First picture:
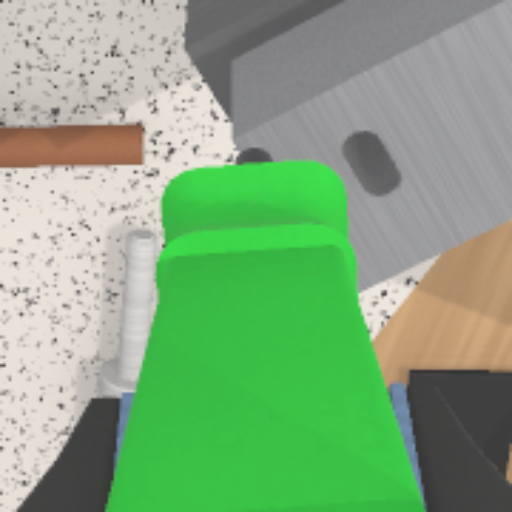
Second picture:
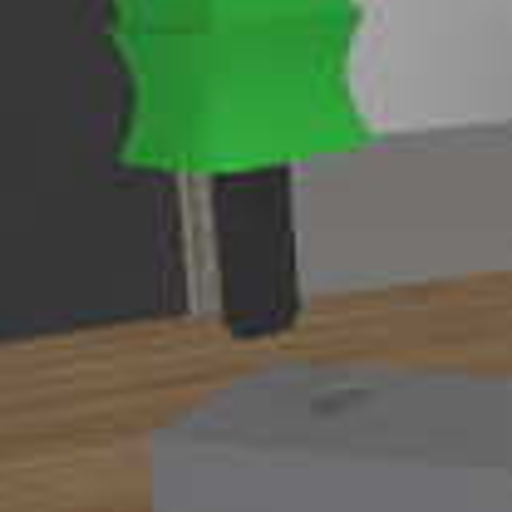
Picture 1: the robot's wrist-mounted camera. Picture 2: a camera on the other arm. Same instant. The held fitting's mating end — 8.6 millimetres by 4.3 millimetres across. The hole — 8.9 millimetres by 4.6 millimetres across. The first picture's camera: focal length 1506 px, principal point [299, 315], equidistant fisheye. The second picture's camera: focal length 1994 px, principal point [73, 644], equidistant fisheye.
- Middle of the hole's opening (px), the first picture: [371, 165]
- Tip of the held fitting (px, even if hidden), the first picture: [255, 174]
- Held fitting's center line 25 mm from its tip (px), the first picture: [259, 289]
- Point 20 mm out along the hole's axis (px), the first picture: [387, 250]
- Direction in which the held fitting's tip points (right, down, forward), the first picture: [-0.04, -0.54, 0.84]
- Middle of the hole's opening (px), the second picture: [337, 400]
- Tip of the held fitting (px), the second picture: [262, 331]
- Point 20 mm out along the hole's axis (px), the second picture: [323, 193]
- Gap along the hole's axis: 4 mm
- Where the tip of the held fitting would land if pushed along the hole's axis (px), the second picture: [266, 370]
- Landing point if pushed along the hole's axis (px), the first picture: [254, 158]

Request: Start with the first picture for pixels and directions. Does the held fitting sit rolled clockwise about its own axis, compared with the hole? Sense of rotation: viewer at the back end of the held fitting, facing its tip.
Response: Yes

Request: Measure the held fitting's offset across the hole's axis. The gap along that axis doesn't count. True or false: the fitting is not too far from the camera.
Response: True
